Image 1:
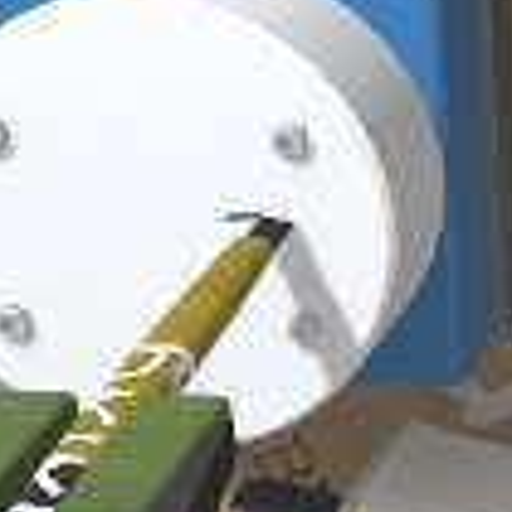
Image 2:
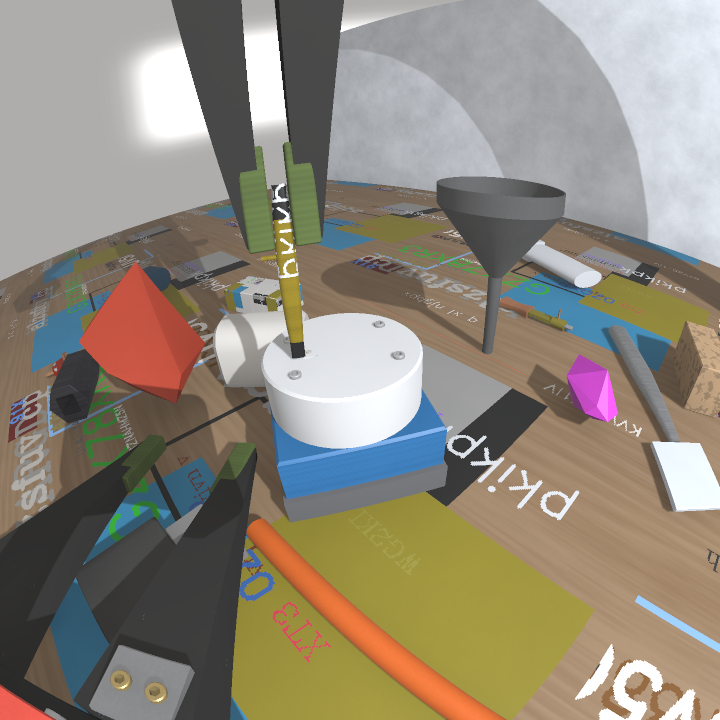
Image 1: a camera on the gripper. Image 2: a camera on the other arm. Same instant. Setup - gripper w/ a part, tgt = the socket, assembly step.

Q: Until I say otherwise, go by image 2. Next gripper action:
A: Swing the part's rear end 9.7° toward the camera, pivoting on its tip. Shift the part 3.8 mm right. Then guide it straight in.
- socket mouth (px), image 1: [245, 218]
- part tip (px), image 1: [275, 221]
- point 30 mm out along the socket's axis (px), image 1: [124, 323]
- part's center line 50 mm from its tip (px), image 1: [53, 503]
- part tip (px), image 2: [299, 357]
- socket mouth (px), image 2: [310, 357]
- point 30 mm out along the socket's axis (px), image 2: [298, 276]
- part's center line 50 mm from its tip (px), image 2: [281, 209]
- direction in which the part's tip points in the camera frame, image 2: [0.07, 0.91, 0.40]
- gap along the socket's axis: 0.7 mm
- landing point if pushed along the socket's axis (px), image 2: [299, 359]
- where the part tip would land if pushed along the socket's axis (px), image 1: [277, 219]
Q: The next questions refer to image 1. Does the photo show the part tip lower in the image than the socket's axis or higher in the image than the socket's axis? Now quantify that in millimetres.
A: 0.0 mm
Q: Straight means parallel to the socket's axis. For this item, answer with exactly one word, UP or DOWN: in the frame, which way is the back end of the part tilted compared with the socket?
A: DOWN
